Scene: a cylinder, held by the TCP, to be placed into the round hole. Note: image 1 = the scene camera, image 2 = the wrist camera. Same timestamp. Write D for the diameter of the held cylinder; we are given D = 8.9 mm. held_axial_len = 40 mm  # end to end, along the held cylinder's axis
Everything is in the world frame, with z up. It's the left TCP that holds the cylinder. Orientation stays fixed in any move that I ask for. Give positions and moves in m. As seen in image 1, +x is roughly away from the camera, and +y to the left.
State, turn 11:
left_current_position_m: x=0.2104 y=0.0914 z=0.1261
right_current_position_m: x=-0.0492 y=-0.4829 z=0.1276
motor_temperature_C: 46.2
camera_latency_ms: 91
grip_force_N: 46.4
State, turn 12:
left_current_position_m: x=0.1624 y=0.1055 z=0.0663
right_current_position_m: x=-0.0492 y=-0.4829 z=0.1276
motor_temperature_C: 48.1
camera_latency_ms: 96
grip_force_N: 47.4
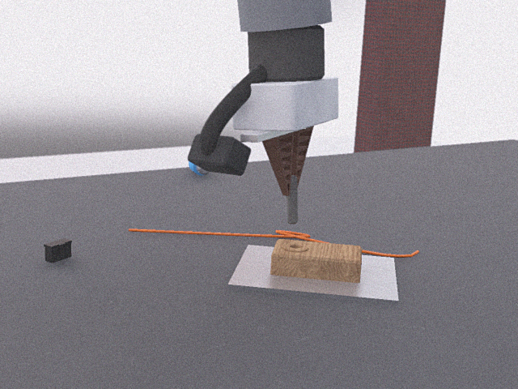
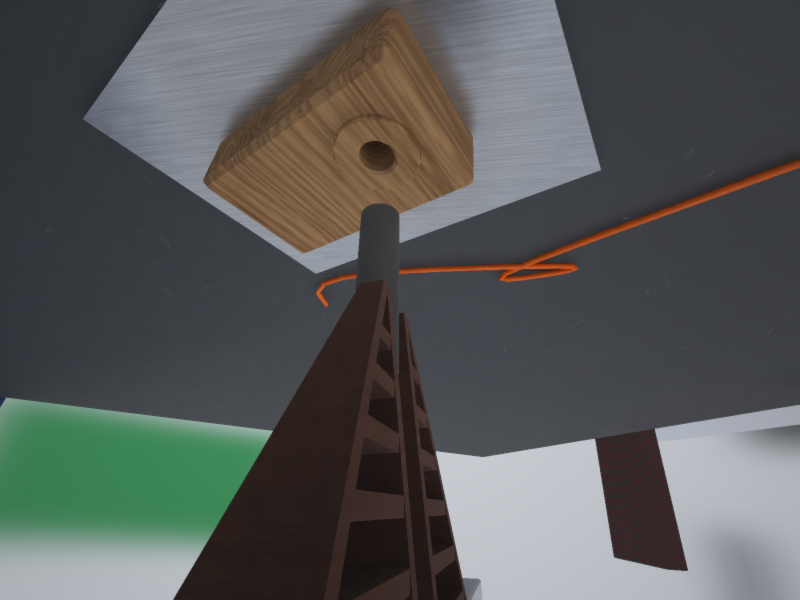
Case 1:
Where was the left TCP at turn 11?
x=0.2104 y=0.0914 z=0.1261
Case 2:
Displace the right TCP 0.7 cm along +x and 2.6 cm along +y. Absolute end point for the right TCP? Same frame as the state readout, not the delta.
x=-0.0422 y=-0.4569 z=0.1276
